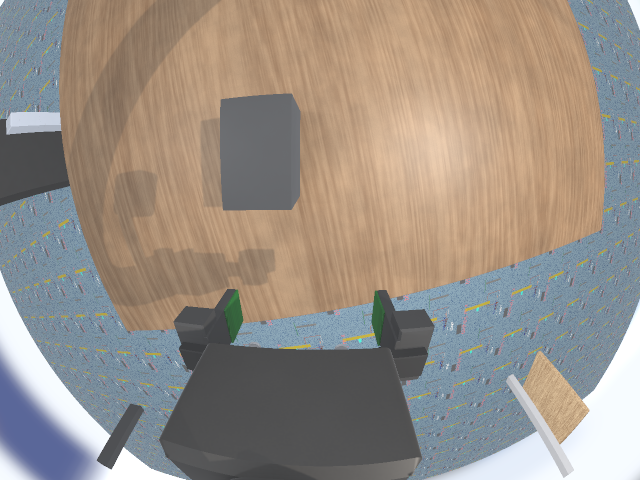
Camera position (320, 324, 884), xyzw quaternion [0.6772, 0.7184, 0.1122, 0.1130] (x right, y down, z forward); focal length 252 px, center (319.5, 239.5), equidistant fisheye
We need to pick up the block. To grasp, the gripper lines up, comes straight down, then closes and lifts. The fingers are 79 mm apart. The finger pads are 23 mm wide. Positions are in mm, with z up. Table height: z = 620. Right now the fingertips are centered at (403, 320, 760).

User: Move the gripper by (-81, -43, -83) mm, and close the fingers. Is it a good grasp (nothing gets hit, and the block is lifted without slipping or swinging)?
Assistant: Yes

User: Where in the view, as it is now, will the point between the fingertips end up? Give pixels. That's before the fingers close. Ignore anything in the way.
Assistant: (264, 158)

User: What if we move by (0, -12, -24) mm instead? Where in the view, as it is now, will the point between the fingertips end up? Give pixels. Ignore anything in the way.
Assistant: (289, 286)

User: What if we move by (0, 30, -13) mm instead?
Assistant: (354, 298)

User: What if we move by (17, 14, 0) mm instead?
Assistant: (326, 331)

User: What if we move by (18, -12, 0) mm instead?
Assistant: (286, 330)
